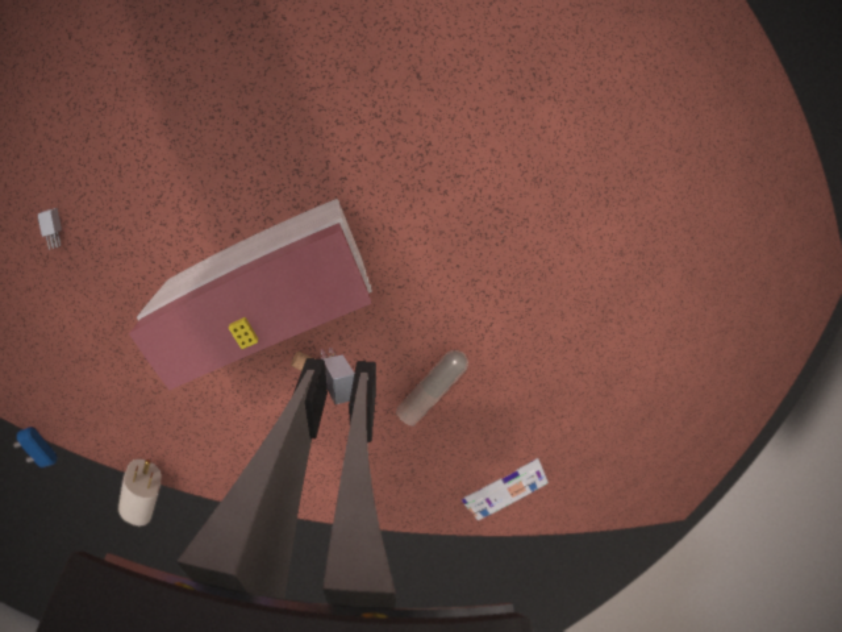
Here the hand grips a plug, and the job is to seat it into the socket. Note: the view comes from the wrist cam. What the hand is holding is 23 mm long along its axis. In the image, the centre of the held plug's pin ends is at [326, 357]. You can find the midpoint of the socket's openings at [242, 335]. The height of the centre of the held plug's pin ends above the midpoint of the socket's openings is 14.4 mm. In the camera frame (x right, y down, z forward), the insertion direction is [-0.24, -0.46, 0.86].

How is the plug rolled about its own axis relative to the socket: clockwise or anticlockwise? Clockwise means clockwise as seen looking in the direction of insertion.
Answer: clockwise

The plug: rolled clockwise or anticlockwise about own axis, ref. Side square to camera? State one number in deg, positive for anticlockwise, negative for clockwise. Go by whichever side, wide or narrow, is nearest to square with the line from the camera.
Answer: -21

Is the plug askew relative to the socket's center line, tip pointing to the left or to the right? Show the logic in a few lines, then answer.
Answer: Tip at [326, 357]
20 mm back along its center line: [342, 384]
If it were straight, that would be at [328, 387]
The difference has a component of 13.1 px to the right
At about 2.75 px/mm, that's 13.1 / 2.75 = 4.8 mm
Its tail end leans asin(4.8 / 20) = 14° that way, so its tip points to the left
=> left

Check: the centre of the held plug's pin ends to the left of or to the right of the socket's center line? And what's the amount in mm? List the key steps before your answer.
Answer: Tip at [326, 357], socket at [242, 335]
Gap along the axis ≈ 14.4 mm
Pushed straight in, it lands at [325, 339]
Its miss has a component of 82.8 px to the right
Scale that way ≈ 2.3 px/mm
Offset = 82.8 / 2.3 = 36.0 mm
=> right, 36.0 mm

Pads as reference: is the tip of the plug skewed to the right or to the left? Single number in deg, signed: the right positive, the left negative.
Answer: -26
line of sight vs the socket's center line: 31°
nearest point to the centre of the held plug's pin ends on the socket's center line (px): [237, 353]
